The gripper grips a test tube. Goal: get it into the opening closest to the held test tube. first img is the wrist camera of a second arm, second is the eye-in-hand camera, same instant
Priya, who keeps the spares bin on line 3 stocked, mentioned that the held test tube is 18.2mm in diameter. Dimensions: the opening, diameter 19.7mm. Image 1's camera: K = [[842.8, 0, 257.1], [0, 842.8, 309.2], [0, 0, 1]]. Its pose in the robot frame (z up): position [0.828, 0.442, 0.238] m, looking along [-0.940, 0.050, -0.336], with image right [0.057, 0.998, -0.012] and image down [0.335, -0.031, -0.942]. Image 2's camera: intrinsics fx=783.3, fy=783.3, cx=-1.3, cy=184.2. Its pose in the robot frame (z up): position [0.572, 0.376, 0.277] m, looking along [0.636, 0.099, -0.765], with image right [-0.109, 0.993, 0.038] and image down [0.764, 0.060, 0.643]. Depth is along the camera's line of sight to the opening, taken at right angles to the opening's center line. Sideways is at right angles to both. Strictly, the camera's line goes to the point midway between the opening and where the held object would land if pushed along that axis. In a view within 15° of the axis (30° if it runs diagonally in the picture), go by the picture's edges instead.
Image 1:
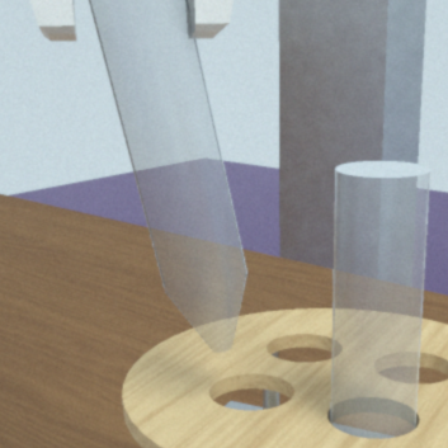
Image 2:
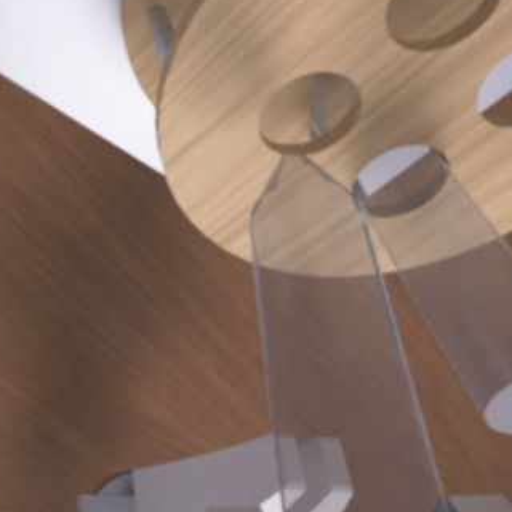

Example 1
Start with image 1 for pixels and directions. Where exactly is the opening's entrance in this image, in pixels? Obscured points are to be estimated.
[251, 391]
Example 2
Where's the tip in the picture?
[222, 348]
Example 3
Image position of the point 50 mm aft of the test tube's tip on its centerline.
[168, 126]
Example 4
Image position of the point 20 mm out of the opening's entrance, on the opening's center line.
[250, 309]
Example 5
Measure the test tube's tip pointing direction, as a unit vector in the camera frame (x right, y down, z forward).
[0.20, 0.90, 0.38]
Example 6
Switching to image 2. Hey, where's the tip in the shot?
[293, 160]
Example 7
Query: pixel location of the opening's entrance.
[309, 115]
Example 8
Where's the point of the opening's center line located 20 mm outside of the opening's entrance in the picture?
[348, 181]
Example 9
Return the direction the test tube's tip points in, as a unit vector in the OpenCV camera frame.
[0.16, -0.65, 0.74]
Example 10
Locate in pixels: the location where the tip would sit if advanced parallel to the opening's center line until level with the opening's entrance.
[273, 122]
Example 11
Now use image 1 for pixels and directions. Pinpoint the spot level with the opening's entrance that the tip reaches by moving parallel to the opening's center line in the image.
[223, 396]
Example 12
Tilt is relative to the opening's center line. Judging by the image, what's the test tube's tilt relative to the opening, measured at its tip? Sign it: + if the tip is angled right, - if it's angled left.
11°
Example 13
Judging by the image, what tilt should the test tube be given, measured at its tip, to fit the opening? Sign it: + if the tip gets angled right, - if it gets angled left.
-11°
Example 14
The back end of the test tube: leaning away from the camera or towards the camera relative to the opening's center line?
Towards
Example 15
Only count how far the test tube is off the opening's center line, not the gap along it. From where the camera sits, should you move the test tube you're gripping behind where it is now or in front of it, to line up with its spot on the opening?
Behind
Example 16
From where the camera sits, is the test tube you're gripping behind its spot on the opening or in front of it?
In front
